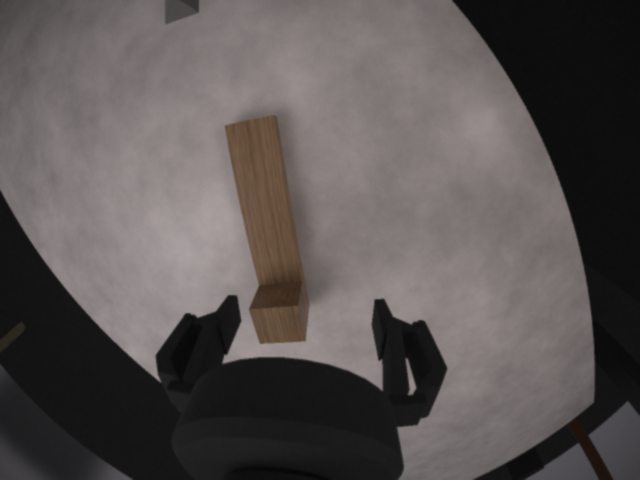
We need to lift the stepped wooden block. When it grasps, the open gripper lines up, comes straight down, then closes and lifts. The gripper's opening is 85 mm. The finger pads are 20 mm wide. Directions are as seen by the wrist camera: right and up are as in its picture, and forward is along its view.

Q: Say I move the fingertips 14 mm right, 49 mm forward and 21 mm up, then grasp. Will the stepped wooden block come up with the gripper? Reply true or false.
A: false

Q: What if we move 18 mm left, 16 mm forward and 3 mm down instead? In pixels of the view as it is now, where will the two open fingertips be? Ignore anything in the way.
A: (222, 306) and (342, 311)

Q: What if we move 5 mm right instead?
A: (246, 308) and (380, 311)
